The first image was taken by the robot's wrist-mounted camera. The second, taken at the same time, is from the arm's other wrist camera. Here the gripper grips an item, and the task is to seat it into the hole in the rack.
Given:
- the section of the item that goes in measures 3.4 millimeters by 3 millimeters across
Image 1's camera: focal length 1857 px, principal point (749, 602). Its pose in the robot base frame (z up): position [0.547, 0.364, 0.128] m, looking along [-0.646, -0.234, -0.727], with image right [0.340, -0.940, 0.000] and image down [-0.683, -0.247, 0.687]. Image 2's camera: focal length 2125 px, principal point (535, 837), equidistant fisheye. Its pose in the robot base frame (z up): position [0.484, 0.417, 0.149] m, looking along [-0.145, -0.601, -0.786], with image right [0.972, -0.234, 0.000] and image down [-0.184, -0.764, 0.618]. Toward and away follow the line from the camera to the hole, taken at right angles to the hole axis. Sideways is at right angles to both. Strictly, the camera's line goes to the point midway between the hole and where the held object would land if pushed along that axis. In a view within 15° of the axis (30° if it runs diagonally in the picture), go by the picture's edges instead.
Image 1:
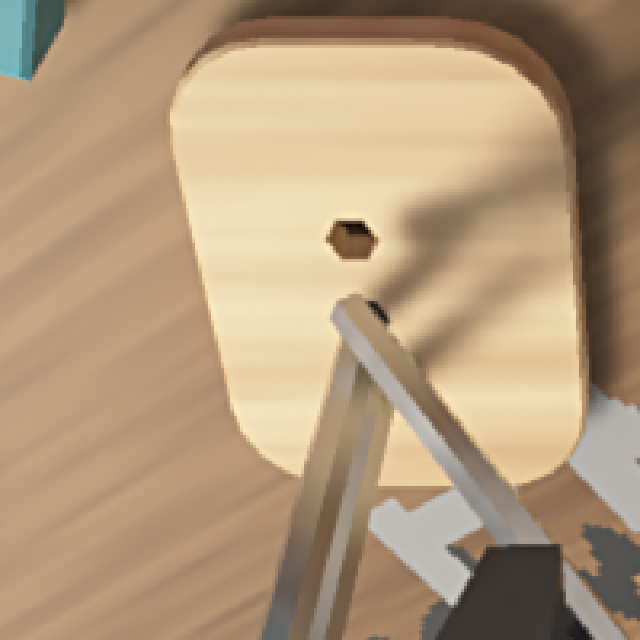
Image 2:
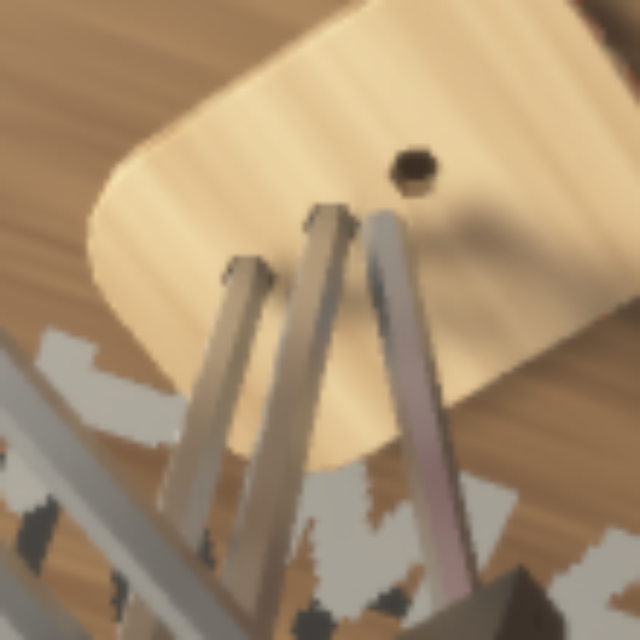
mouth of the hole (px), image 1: (352, 240)
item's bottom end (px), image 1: (347, 309)
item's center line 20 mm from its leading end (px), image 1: (474, 474)
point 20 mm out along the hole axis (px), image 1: (307, 397)
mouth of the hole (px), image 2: (415, 173)
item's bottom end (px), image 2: (381, 221)
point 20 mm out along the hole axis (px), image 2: (400, 281)
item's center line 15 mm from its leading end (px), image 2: (417, 401)
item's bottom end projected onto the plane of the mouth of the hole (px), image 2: (386, 193)
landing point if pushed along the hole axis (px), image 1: (358, 269)
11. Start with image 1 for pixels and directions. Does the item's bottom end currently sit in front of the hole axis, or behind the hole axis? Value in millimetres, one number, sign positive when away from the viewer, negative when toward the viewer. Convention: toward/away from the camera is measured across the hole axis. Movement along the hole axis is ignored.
2.4
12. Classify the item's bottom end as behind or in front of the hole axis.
behind
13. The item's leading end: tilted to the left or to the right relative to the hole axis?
left
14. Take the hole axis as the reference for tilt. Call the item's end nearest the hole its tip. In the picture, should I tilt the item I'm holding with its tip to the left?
No
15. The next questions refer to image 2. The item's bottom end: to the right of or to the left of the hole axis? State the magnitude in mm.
1.8 mm left
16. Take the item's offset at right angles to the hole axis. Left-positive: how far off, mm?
1.8 mm
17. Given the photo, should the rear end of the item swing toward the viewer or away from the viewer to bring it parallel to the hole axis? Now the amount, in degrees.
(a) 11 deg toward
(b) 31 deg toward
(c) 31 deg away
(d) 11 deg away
b
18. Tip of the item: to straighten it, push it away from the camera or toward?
Away
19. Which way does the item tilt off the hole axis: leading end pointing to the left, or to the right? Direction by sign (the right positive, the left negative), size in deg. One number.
-16
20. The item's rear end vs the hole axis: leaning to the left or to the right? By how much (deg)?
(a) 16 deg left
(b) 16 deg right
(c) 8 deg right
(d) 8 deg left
b
